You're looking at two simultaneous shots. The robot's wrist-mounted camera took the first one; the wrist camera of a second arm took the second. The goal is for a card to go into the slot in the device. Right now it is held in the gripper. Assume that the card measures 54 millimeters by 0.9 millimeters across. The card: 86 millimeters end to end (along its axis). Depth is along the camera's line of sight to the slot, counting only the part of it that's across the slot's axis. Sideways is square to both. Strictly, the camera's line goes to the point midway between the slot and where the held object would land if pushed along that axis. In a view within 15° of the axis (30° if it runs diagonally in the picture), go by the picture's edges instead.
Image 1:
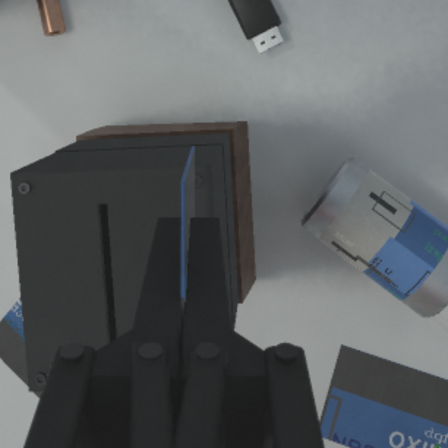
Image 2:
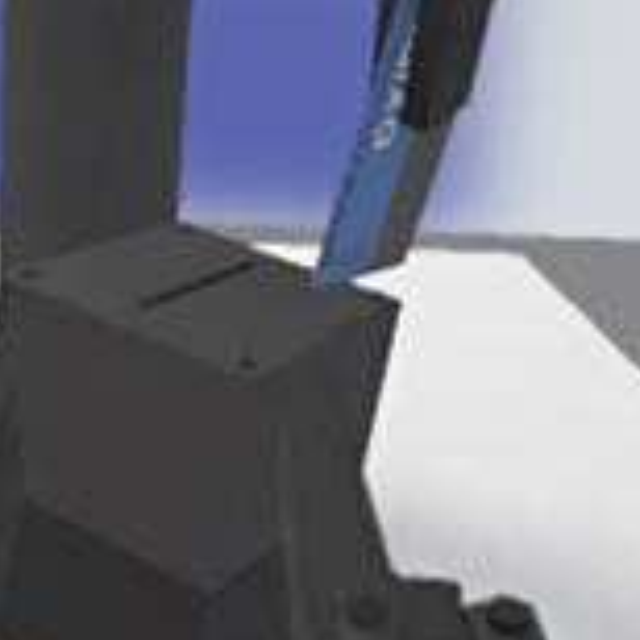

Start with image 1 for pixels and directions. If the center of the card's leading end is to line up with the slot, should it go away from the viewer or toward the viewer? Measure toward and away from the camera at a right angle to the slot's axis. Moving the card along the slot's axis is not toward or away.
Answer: away
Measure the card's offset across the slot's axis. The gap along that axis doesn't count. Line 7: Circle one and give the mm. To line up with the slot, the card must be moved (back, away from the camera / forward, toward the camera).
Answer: Back, away from the camera, 36.3 mm
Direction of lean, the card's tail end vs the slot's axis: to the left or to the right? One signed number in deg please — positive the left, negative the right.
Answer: -3.0
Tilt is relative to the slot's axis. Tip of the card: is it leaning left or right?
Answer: Left.
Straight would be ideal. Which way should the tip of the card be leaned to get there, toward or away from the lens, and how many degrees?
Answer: Toward the lens, 4.7°
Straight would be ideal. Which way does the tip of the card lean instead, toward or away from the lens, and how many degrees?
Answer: Away from the lens, 4.7°
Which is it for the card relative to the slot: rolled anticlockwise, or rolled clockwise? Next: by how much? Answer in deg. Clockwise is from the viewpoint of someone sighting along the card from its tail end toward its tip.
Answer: clockwise, 3.2 degrees
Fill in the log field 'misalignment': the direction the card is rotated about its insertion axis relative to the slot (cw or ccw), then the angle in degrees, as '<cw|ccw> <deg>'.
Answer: cw 3.2
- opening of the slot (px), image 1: (108, 280)
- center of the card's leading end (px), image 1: (193, 224)
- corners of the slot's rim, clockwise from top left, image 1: (99, 204), (106, 204), (117, 355), (110, 355)
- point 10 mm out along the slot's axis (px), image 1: (101, 290)
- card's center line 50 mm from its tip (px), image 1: (188, 262)
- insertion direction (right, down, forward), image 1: [0.09, -0.10, 0.99]
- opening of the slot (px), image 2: (202, 282)
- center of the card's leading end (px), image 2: (358, 278)
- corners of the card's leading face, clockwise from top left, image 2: (308, 292), (399, 264), (402, 266), (311, 293)
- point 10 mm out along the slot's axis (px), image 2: (209, 245)
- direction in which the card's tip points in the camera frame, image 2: [-0.26, 0.93, 0.27]
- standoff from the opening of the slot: 7.8 mm
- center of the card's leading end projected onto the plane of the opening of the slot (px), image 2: (352, 306)
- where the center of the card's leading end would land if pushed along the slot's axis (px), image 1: (196, 219)
